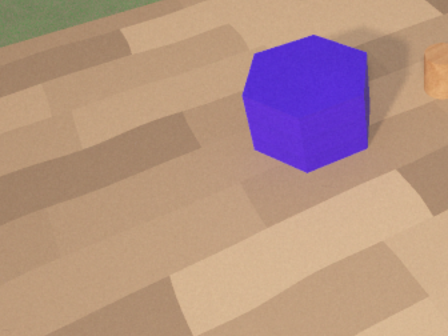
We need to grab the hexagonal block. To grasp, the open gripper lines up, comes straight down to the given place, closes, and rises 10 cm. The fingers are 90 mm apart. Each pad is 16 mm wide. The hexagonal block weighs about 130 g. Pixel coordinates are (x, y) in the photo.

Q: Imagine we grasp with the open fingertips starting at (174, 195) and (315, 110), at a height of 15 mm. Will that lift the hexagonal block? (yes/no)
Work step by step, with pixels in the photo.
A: Way in: a finger hits the hexagonal block at (321, 81).
Answer: no
